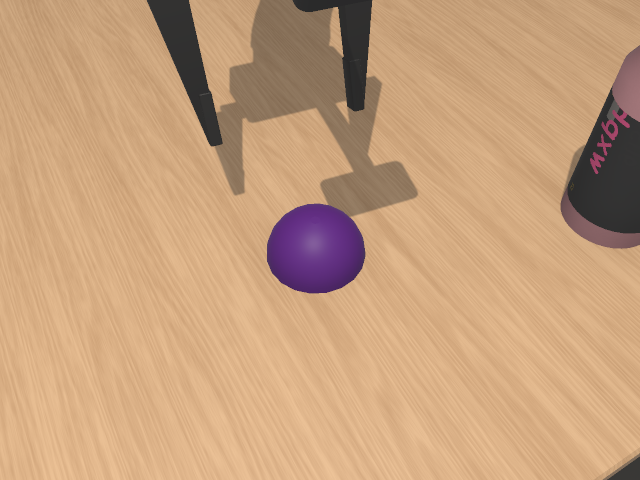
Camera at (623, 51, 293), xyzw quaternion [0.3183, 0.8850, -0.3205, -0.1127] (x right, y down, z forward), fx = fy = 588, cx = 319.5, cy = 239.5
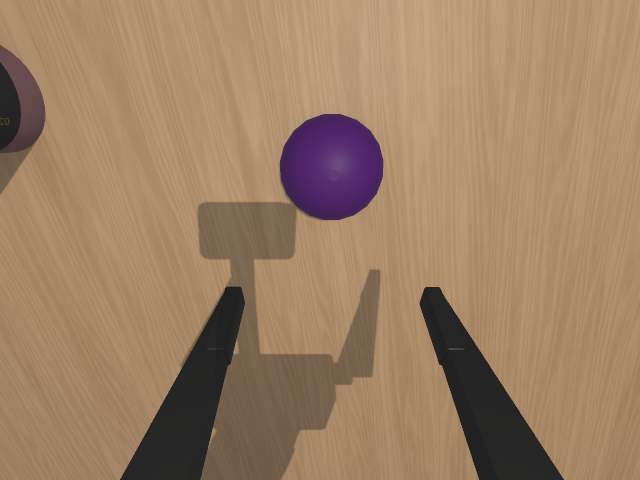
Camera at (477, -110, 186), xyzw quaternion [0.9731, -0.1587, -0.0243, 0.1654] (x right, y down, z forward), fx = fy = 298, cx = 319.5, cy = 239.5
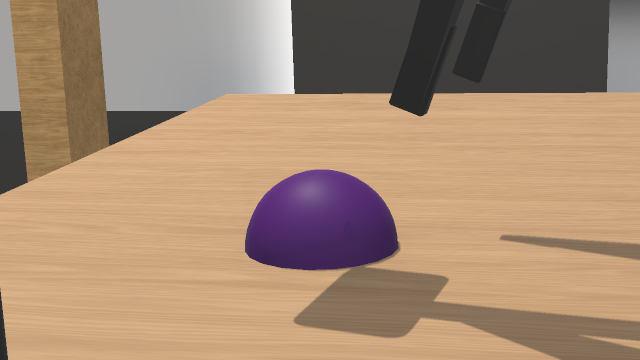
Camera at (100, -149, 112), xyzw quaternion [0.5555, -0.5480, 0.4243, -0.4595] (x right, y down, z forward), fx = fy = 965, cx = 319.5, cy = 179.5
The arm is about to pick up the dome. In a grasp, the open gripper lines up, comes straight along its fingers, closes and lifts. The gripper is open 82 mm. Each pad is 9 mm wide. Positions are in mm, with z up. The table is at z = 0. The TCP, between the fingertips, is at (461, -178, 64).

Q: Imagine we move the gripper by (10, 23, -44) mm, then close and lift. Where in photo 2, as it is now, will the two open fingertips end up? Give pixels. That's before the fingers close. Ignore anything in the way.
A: (261, 217) and (404, 217)

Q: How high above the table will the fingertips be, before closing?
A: 20 mm

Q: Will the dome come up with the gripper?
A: No.

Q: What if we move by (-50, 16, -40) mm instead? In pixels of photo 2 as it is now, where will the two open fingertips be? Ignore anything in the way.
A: (170, 261) and (310, 261)

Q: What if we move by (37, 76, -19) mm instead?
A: (264, 100) and (455, 101)
